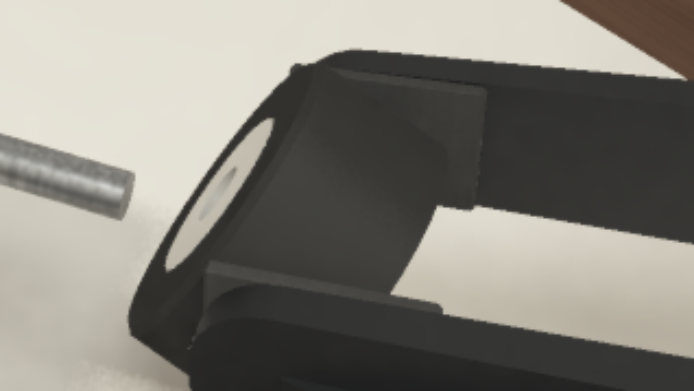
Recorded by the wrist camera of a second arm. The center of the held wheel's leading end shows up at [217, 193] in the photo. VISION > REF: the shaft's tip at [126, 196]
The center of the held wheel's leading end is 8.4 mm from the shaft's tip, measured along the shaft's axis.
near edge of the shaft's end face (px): [122, 195]
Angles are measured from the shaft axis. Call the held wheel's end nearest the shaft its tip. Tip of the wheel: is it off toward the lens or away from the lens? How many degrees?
Toward the lens, 16°
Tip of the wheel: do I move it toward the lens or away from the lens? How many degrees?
Away from the lens, 16°
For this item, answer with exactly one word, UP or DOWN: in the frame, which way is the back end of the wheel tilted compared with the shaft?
DOWN
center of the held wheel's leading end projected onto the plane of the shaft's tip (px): [137, 170]
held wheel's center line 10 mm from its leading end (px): [301, 251]
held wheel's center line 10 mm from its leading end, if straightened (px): [317, 222]
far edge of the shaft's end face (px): [131, 197]
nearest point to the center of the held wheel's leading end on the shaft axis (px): [207, 220]
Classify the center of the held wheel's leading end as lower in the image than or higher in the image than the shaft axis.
higher
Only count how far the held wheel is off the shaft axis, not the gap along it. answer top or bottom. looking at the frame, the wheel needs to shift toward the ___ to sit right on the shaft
bottom
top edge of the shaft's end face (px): [133, 172]
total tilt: 24°
